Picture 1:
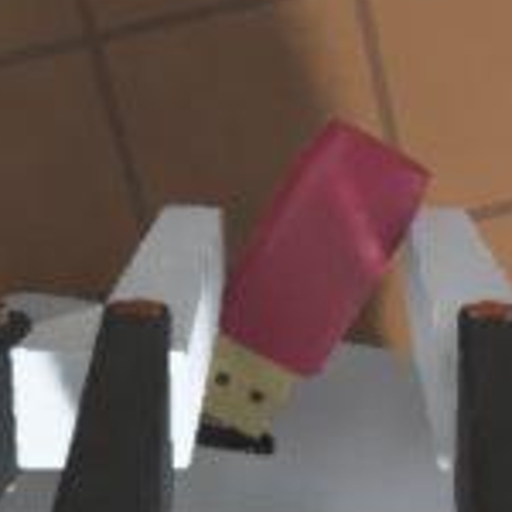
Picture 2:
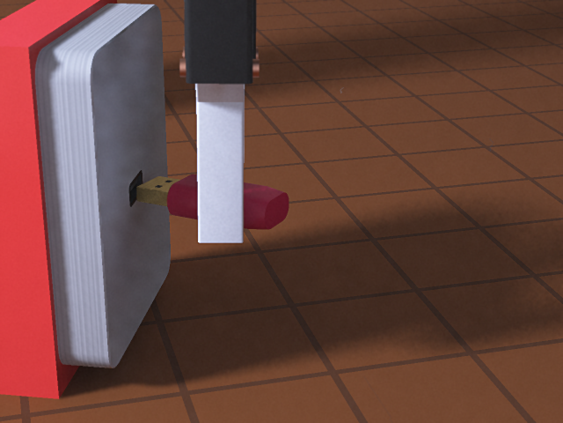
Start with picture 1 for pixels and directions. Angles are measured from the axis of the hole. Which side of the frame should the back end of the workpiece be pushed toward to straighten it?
Left
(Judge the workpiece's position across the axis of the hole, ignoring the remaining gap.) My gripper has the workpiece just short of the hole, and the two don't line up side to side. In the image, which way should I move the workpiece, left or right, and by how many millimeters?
Right, 0.9 mm
